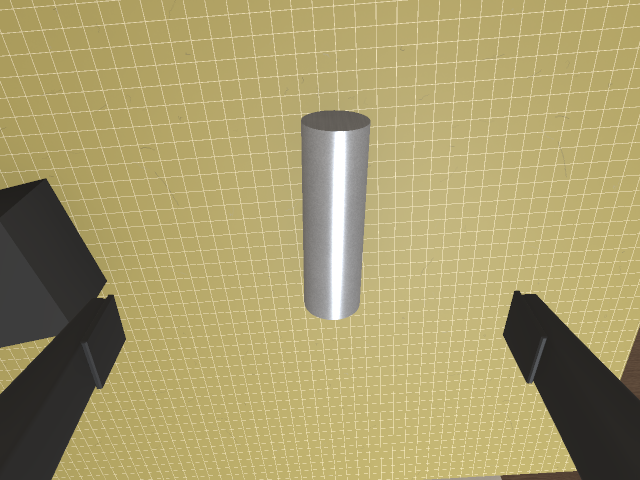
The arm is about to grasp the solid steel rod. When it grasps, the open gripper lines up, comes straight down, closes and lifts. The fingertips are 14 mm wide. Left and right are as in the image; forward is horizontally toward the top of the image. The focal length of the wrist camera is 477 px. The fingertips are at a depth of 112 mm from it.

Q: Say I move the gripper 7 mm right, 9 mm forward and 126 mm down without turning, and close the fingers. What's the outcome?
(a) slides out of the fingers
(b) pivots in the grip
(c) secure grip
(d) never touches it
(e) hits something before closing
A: a
